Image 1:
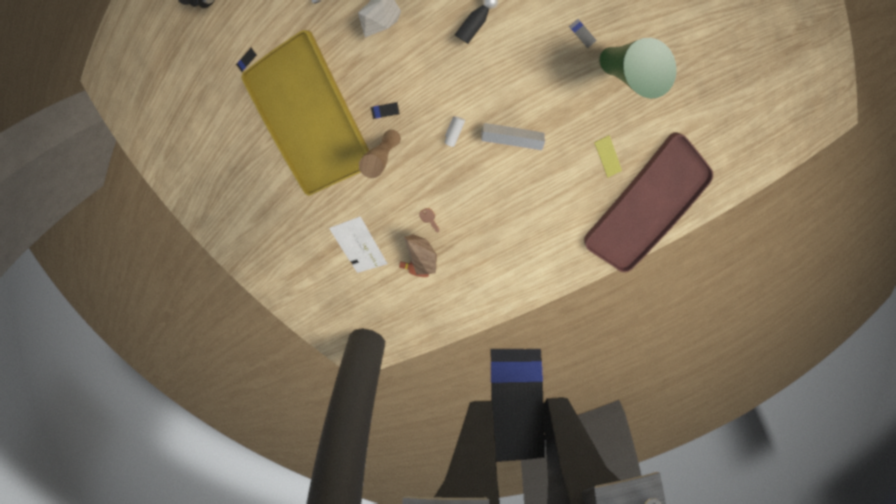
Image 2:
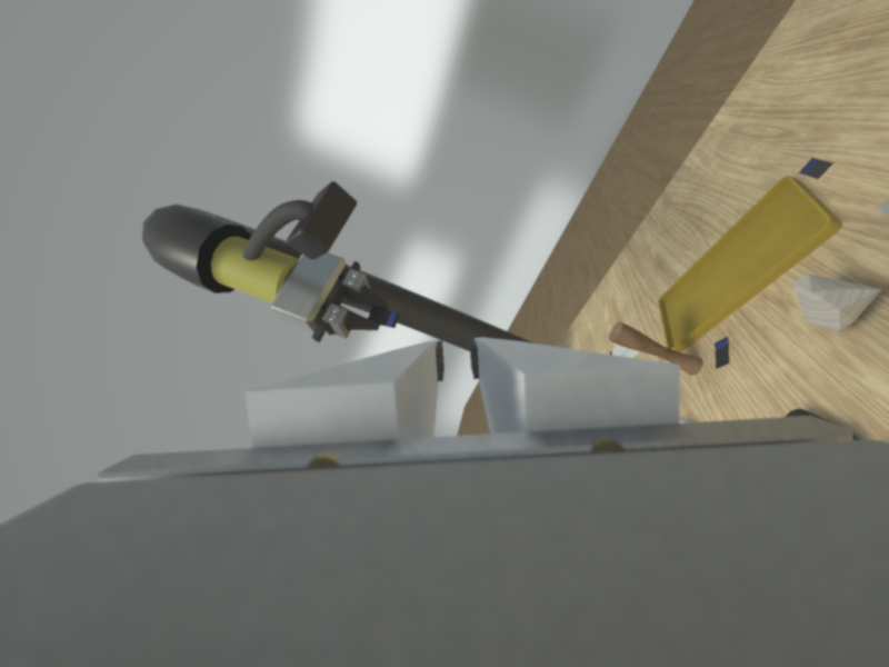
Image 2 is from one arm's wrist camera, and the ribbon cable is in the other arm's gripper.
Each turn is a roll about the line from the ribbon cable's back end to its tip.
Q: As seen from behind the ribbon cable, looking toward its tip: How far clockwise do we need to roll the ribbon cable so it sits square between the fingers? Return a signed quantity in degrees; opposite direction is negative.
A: -7

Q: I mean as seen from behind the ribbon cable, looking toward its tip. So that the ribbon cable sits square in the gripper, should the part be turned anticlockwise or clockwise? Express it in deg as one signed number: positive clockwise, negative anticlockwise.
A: -7
